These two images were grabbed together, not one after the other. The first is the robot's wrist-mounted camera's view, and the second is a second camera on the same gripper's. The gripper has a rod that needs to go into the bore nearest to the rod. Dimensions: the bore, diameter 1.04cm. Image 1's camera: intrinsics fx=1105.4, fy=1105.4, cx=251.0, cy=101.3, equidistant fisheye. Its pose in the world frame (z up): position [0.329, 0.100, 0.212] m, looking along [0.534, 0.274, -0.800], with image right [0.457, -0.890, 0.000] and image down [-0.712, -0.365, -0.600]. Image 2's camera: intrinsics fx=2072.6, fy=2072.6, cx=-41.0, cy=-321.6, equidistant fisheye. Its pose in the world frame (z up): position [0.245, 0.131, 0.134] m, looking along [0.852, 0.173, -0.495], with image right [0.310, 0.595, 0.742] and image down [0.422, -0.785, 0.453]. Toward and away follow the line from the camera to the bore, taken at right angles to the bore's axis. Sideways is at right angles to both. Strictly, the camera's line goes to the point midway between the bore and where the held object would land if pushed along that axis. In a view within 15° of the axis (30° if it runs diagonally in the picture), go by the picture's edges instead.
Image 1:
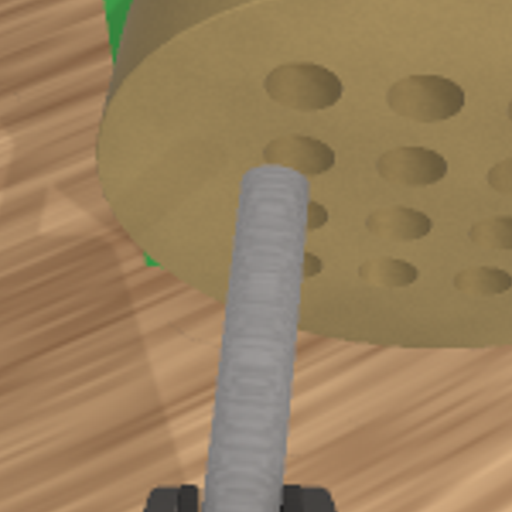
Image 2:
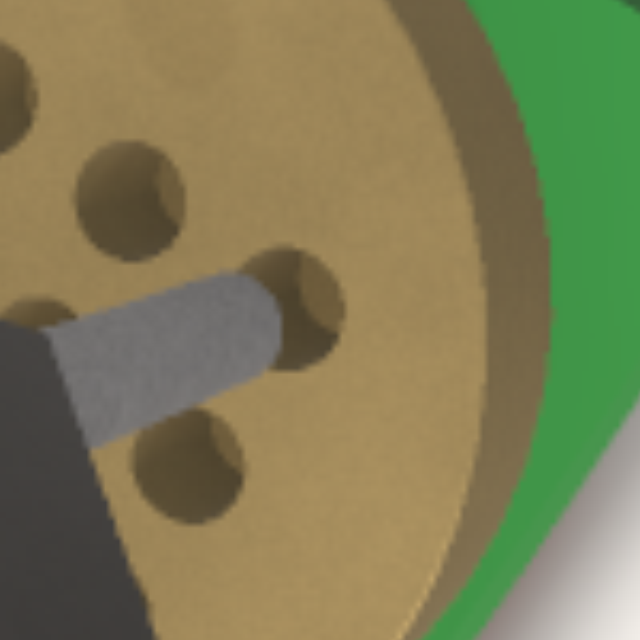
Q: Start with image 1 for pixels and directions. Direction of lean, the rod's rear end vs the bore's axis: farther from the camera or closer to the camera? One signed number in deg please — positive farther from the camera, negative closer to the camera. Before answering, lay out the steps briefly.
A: Tip at (275, 183)
30 mm back along its center line: (251, 415)
If it were straight, that would be at (245, 412)
The difference has a component of 2.3 px farther from the camera
At about 3.16 px/mm, that's 2.3 / 3.16 = 0.7 mm
Its rear end leans asin(0.7 / 30) = 1° that way, so its tip points closer to the camera
Final answer: +1
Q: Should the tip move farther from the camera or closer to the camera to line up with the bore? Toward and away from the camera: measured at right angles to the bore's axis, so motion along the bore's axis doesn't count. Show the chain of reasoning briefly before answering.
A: Image 1: tip at (275, 183), bore at (303, 87)
Image 2: tip at (230, 327), bore at (284, 309)
Let g be the gap along the axis, d the offset away from image 1's camera, and s the offset to the right in image 1
s ≈ -2.1 mm
In image 1 it looks 12.1 mm out along the axis: 0.79 g + 0.61 d + 0.01 s = 12.1
In image 2 it looks -0.3 mm across the axis (down is positive): -0.85 d + 0.52 s = -0.3
Solving: g = 16.1 mm, d = -0.9 mm
Final answer: Farther
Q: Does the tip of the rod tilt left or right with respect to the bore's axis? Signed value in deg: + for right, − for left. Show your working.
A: Tip at (275, 183)
30 mm back along its center line: (251, 415)
If it were straight, that would be at (245, 412)
The difference has a component of 5.9 px right
At about 9.14 px/mm, that's 5.9 / 9.14 = 0.6 mm
Its rear end leans asin(0.6 / 30) = 1° that way, so its tip points left
Final answer: -1
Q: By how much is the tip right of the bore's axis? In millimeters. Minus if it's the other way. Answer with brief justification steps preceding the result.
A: Tip at (275, 183), bore at (303, 87)
Gap along the axis ≈ 16.1 mm
Pushed straight in, it lands at (288, 81)
Its miss has a component of 15.6 px left
Scale that way ≈ 7.61 px/mm
Offset = 15.6 / 7.61 = 2.0 mm
Final answer: -2.0
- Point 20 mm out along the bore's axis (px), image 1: (288, 216)
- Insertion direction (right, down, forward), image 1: [0.12, -0.79, 0.60]
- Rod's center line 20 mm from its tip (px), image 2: (103, 376)
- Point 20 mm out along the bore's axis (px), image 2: (185, 350)
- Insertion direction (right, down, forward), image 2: [0.50, 0.12, 0.86]
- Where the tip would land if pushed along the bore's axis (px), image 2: (306, 296)
